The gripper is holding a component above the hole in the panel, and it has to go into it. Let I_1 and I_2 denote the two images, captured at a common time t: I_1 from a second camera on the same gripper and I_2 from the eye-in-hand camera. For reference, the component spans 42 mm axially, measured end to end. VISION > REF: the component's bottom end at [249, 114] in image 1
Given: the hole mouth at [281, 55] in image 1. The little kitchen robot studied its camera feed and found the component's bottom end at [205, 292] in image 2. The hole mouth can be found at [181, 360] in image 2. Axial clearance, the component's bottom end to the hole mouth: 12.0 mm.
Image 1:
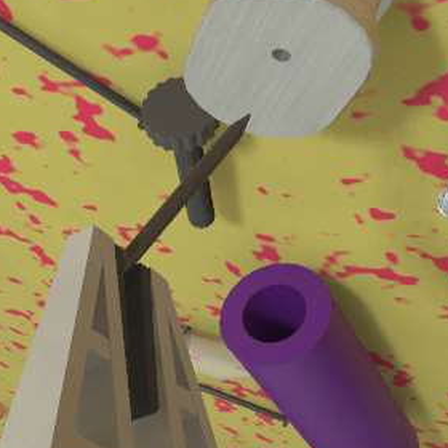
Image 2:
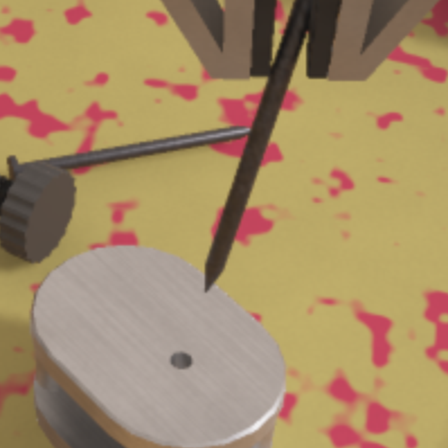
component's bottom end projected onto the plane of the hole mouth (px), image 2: [197, 360]

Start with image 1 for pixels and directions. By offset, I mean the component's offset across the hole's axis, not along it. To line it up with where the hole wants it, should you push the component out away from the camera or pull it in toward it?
Push out
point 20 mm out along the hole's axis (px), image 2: [193, 240]

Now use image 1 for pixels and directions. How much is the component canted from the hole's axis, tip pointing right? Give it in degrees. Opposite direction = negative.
18

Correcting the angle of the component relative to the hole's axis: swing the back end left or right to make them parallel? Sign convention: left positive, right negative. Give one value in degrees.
-18

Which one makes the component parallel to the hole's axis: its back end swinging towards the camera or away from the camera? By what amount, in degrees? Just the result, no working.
0°

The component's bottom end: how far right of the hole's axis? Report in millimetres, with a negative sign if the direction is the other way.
-1.4

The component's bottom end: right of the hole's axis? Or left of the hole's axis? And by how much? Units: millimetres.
left, 1.4 mm
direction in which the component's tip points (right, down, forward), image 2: [-0.28, 0.74, 0.61]
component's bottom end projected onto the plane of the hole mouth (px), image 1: [273, 46]
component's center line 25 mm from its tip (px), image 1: [139, 245]
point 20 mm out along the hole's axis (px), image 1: [241, 171]
